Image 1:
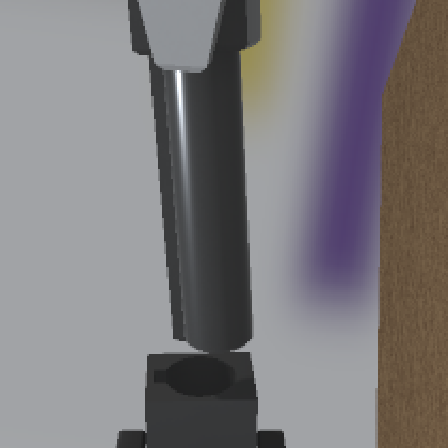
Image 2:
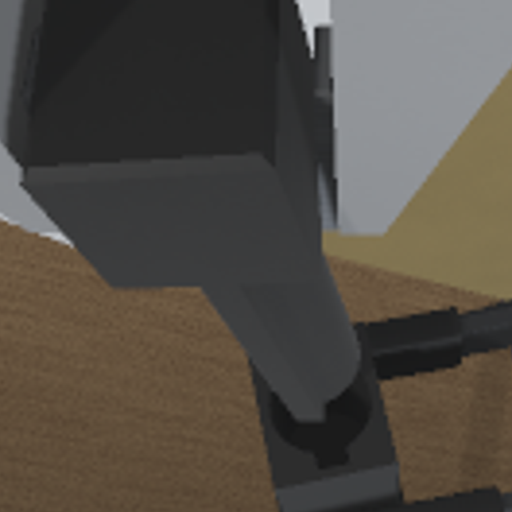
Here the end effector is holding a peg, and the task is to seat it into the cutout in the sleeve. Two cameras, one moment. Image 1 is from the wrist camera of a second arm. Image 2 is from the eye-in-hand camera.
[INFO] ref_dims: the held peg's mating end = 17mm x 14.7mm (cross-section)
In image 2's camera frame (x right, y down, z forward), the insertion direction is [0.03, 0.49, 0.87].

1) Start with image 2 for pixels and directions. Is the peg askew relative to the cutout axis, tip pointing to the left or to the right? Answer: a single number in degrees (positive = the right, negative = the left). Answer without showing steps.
+5

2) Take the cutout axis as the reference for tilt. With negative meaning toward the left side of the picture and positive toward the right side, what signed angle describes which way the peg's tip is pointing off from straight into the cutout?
+5°

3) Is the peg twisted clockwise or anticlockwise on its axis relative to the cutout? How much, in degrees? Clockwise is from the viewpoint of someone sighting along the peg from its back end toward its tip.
12 degrees clockwise

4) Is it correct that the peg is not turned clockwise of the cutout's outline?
No

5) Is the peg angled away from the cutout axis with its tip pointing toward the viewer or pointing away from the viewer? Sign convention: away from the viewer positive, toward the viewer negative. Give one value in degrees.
+3

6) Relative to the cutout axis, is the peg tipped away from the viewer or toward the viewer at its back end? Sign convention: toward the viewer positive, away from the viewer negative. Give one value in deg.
+3

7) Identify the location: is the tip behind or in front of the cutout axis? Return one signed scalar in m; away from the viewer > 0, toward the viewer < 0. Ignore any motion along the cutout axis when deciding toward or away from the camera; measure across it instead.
+0.004
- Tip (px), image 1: (219, 339)
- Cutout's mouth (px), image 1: (200, 375)
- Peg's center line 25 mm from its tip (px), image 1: (212, 228)
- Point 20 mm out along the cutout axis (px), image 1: (199, 294)
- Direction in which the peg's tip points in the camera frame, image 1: [0.06, 0.94, 0.35]
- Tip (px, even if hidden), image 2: (311, 358)
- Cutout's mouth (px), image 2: (320, 403)
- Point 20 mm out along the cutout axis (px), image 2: (311, 358)
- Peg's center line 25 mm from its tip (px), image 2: (281, 303)
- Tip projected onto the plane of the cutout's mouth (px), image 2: (315, 378)
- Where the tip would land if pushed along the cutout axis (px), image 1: (219, 375)

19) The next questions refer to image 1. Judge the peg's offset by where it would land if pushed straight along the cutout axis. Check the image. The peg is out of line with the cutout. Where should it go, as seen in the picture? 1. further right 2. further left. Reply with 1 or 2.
2
